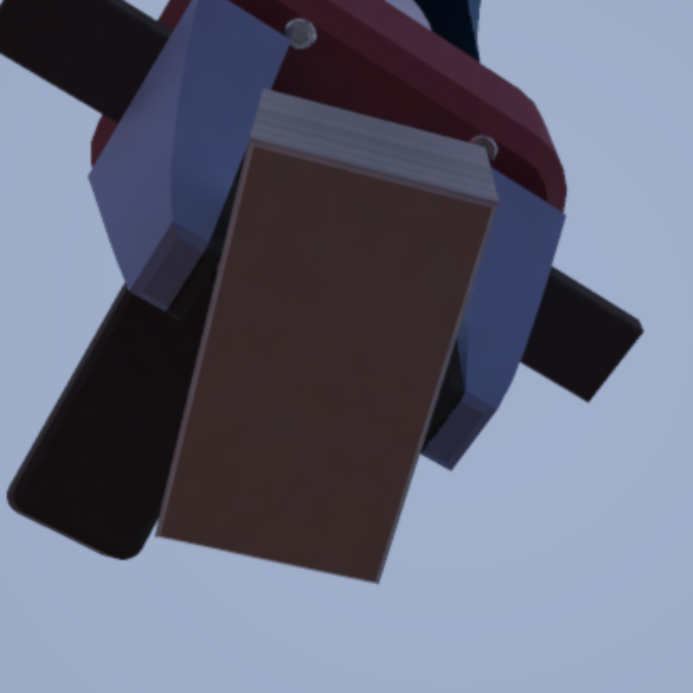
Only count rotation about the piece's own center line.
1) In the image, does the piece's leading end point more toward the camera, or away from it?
Toward

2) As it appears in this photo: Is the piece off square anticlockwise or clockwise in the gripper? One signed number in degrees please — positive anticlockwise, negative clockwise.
+18
